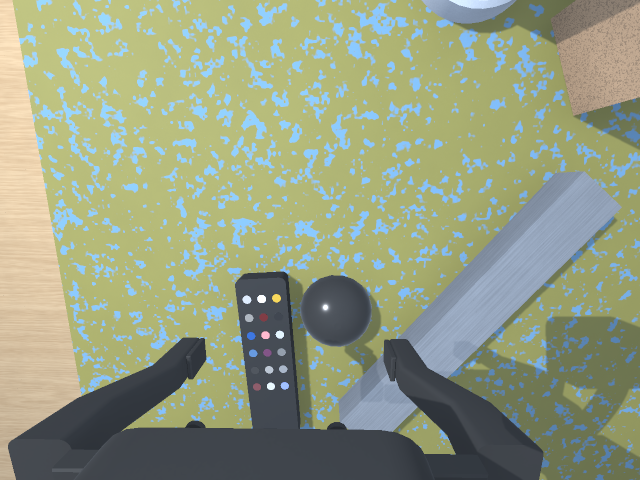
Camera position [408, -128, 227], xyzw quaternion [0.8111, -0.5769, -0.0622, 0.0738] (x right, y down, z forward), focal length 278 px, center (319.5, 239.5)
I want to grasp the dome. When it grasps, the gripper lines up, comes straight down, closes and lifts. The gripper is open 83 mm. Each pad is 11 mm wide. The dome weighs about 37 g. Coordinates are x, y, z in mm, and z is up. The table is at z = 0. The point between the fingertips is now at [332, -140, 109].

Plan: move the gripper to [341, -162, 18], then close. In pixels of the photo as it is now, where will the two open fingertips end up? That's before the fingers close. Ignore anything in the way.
[284, 281] and [389, 282]

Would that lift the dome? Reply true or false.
false

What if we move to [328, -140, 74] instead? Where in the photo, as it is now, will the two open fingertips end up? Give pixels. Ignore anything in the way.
[228, 320] and [368, 321]

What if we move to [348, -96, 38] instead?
[194, 251] and [312, 251]

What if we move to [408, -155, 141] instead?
[272, 213] and [545, 212]

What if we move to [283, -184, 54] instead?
[281, 382] and [399, 383]
